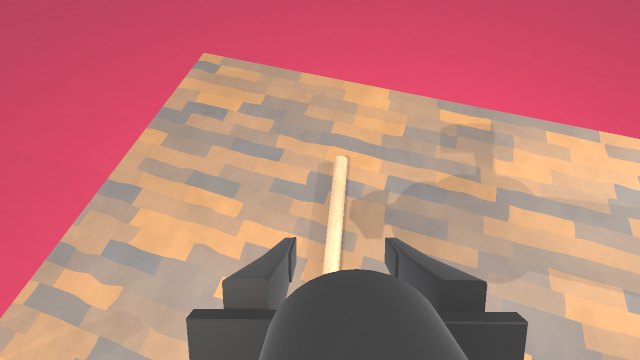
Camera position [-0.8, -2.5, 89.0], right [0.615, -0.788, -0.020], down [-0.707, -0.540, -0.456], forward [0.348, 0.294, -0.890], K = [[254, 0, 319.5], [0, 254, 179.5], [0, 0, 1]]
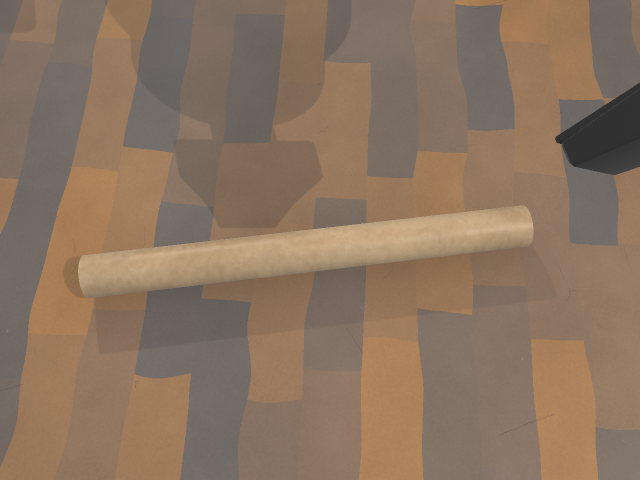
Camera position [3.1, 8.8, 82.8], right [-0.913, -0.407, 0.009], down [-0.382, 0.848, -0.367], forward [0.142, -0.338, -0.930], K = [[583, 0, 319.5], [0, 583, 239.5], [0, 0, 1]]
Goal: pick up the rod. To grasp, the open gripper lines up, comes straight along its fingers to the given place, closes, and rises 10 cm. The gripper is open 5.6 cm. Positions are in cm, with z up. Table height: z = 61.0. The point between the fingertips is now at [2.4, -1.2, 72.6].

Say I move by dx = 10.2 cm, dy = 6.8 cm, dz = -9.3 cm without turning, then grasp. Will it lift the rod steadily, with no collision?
No

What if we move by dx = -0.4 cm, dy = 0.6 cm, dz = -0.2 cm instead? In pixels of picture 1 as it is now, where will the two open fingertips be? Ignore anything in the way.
[286, 249] and [373, 249]

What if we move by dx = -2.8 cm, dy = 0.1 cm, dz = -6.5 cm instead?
[281, 292] and [349, 293]

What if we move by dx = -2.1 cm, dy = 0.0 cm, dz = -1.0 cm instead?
[276, 279] and [363, 279]

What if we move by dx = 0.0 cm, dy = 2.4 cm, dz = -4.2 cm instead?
[279, 242] and [348, 242]
